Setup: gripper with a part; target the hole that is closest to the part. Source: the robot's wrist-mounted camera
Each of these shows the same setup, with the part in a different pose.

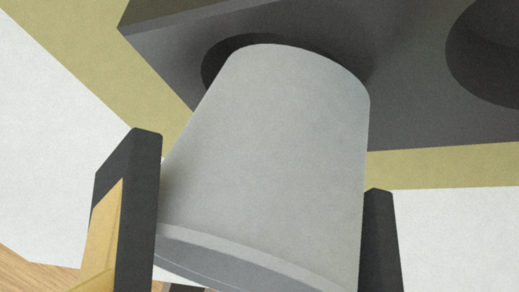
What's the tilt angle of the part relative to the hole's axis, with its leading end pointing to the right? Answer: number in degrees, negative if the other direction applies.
4

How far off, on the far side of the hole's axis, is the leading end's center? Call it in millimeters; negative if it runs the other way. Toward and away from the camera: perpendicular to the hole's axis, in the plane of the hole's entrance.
-8.3
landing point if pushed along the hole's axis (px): [300, 72]

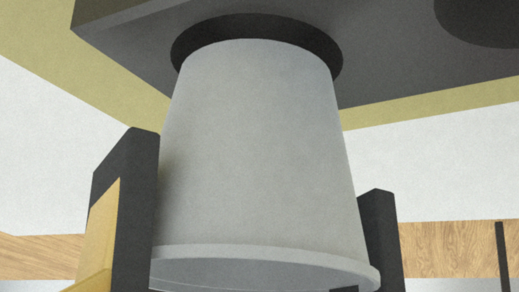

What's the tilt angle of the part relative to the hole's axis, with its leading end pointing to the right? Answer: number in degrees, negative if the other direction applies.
0

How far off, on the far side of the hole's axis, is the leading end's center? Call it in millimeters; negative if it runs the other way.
0.0
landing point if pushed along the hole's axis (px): [256, 63]

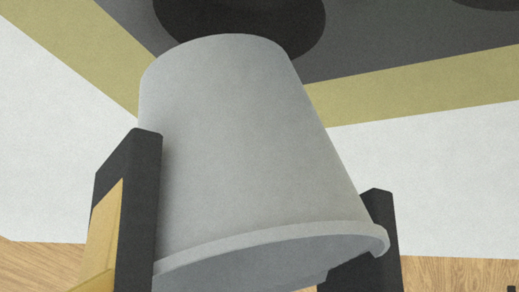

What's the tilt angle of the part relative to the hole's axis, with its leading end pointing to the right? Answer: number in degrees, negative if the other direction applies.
-20

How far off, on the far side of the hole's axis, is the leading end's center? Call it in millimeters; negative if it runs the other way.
6.1
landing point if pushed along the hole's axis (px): [225, 30]

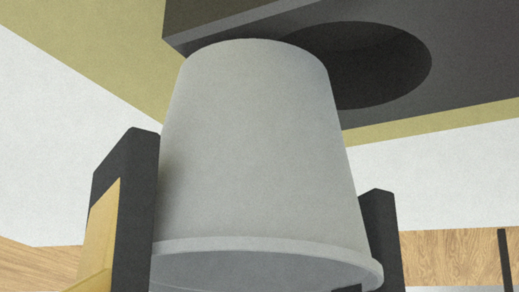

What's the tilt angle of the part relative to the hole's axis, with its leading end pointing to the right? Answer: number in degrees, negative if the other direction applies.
-1

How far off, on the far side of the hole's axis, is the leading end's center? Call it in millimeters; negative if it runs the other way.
-1.6
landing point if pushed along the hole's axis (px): [254, 68]
